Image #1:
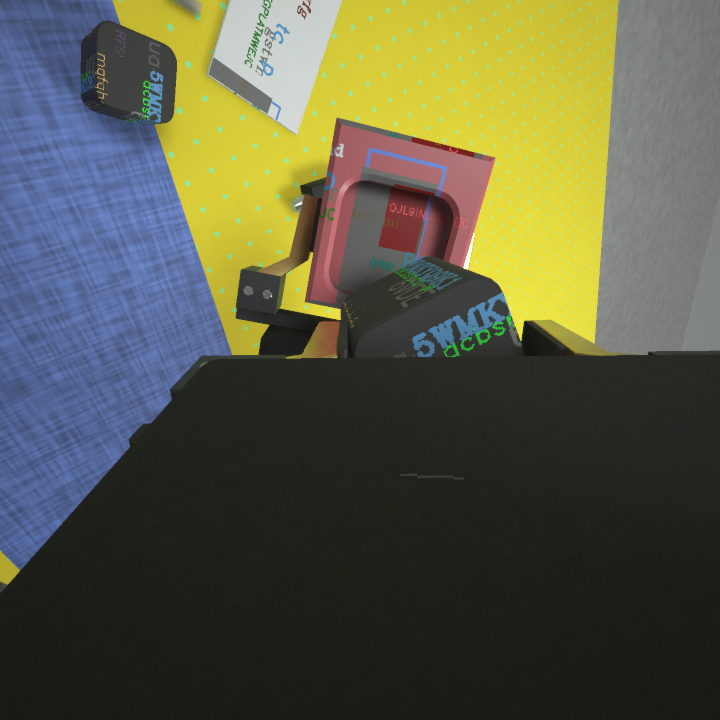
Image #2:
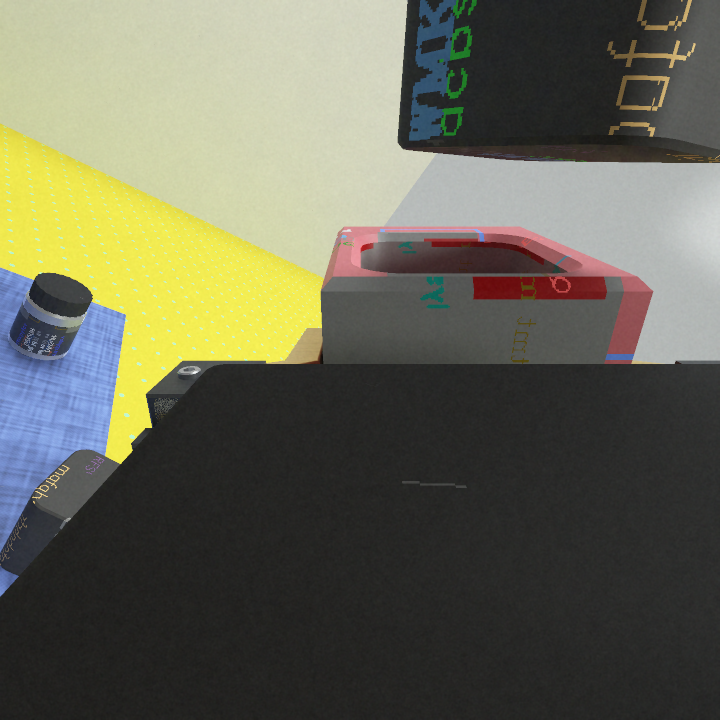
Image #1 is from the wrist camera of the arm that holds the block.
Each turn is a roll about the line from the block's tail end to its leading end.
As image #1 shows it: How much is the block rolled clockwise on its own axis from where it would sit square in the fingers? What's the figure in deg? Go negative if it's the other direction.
-26
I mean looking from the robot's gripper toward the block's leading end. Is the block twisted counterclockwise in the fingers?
Yes
